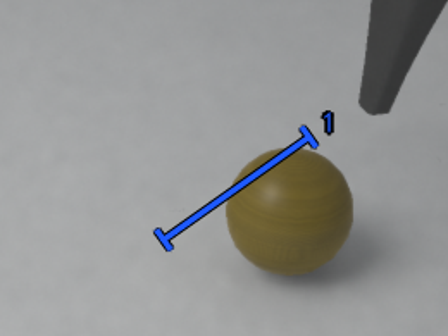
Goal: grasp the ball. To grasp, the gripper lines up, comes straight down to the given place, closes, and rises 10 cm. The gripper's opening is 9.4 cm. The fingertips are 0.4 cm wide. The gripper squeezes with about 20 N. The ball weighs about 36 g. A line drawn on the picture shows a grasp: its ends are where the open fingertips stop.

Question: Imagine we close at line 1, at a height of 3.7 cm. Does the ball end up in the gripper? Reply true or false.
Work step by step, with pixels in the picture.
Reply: Open fingertips: (163, 239) and (309, 137)
Way in: clear.
The fingers overlap it by 0.8 cm from their tips.
They meet a corner or a slope.
That's too steep for friction to hold.
Answer: false
